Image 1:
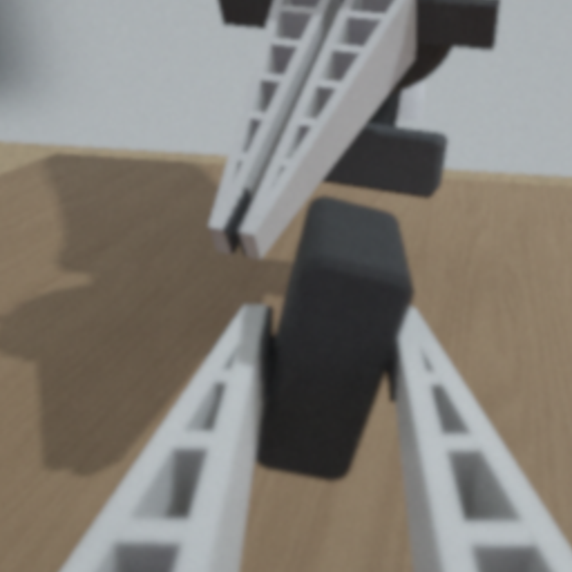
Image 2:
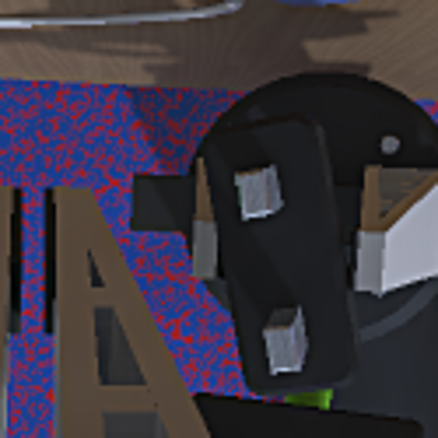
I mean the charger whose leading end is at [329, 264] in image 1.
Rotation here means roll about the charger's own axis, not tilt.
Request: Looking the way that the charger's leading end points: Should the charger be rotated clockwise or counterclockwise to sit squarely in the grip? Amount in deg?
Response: counterclockwise, 14 degrees
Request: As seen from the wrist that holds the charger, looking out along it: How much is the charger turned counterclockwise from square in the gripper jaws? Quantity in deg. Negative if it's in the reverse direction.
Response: -14
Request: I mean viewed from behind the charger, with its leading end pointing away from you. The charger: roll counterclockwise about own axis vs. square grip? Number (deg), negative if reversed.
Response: -14
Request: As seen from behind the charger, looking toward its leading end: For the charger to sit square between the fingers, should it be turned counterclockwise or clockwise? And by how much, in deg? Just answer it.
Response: counterclockwise, 14 degrees
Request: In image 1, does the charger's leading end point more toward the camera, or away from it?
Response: away
